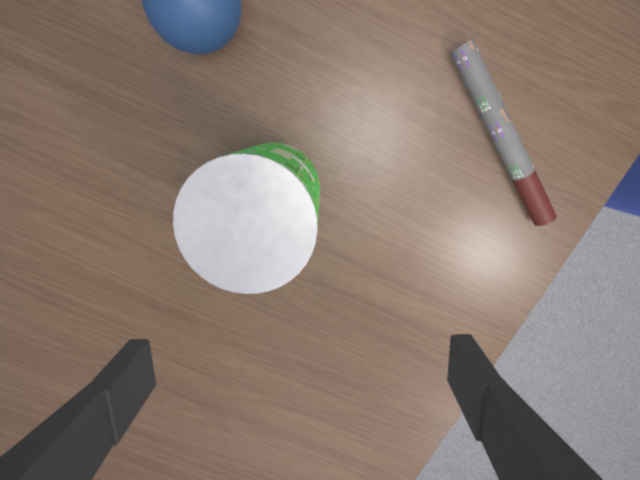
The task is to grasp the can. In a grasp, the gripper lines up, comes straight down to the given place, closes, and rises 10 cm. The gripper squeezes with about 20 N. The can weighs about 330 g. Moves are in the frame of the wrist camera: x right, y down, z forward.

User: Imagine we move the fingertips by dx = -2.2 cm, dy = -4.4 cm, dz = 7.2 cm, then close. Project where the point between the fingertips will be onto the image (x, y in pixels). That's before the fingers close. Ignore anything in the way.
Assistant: (264, 236)

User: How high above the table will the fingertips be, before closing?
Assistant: 9.6 cm

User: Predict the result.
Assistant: It's held firmly, and lifts cleanly.

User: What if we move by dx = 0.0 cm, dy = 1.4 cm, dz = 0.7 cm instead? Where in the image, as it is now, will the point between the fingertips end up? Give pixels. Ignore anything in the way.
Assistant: (300, 392)

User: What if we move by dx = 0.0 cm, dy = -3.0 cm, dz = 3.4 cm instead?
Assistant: (303, 268)

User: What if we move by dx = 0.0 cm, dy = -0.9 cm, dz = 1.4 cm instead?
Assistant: (301, 325)

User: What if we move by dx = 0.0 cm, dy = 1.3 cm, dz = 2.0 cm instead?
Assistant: (302, 378)

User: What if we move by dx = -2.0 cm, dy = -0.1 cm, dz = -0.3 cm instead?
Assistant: (241, 361)

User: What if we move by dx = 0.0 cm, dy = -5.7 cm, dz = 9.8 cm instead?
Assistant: (308, 214)

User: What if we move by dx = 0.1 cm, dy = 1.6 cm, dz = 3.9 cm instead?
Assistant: (307, 370)

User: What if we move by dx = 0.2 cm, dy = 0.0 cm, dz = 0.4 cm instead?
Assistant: (307, 356)
